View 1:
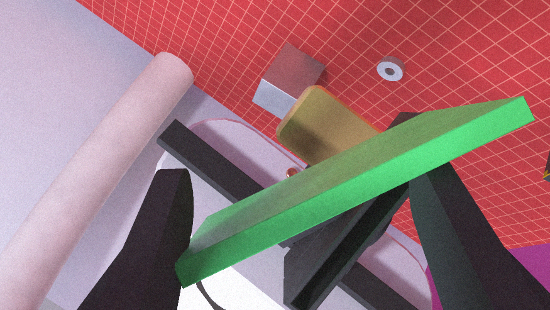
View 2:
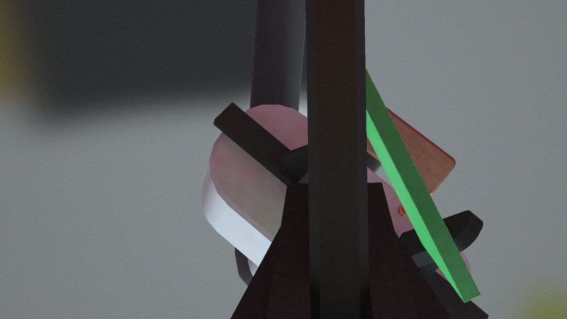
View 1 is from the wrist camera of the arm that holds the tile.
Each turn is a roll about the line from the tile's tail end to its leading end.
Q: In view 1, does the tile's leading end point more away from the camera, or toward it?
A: away
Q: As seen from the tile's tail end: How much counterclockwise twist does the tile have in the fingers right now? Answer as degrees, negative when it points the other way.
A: 23
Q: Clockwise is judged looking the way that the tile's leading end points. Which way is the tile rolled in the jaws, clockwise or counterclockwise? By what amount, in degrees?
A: 23° counterclockwise
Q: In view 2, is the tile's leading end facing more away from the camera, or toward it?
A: toward
